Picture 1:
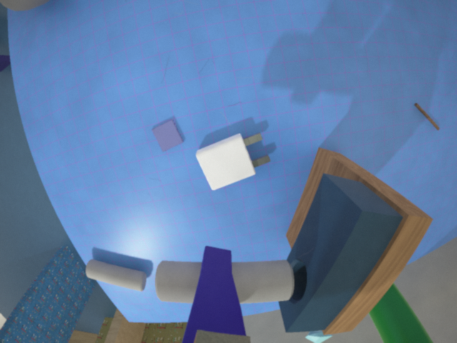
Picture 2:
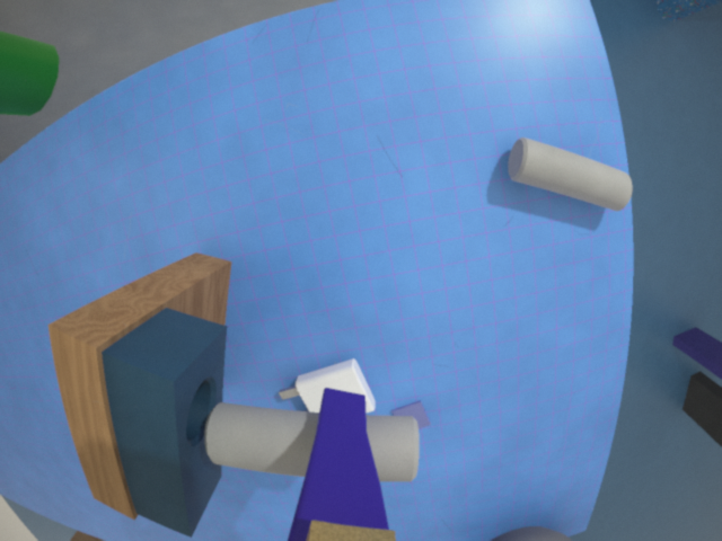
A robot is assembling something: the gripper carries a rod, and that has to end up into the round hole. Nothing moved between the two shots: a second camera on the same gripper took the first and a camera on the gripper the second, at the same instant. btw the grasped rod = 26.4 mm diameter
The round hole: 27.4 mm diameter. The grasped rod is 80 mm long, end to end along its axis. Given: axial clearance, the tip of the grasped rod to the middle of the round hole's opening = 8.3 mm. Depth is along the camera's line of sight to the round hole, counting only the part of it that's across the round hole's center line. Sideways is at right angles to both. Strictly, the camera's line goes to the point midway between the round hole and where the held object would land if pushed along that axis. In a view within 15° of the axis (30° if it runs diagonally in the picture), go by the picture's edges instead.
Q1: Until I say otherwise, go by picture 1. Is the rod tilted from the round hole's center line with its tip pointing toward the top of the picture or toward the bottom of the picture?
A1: up

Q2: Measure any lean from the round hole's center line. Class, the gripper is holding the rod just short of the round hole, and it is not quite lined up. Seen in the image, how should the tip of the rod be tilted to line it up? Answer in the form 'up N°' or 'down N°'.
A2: down 8°

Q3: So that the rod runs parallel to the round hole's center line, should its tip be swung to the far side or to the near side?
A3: far side

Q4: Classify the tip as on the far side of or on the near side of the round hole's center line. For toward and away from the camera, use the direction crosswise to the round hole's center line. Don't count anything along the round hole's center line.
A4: near side

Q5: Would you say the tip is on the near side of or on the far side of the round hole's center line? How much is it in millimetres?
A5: 6.5 mm to the near side
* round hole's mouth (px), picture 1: (295, 281)
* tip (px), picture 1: (288, 279)
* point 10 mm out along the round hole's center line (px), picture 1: (282, 280)
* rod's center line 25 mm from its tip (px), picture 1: (249, 282)
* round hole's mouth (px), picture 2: (202, 411)
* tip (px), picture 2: (216, 432)
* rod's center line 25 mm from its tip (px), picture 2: (273, 441)
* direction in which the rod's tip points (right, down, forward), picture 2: [-1.00, -0.03, 0.03]
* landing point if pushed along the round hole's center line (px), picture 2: (198, 426)
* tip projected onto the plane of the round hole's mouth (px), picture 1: (300, 280)
